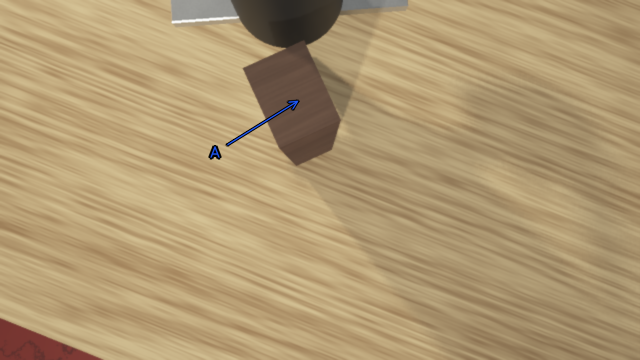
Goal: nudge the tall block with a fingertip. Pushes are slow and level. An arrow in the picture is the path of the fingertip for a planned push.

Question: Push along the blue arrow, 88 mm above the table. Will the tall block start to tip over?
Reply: Yes
